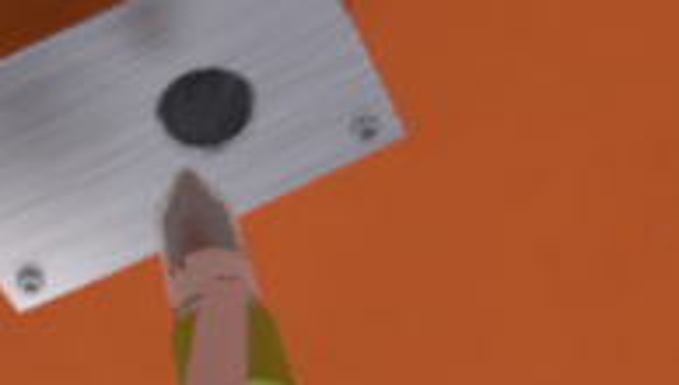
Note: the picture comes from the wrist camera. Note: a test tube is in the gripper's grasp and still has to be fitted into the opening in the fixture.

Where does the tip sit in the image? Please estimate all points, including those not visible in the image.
(184, 174)

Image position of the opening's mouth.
(207, 112)

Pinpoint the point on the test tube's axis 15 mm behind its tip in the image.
(200, 243)

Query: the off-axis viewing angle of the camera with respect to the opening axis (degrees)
35

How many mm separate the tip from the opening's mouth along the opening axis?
17.8 mm

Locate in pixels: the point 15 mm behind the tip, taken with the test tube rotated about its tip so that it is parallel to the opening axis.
(200, 241)

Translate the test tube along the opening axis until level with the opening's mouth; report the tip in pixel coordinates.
(168, 106)

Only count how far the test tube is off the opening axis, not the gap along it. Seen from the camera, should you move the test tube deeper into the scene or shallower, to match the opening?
Deeper

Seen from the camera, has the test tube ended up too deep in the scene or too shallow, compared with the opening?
Too shallow
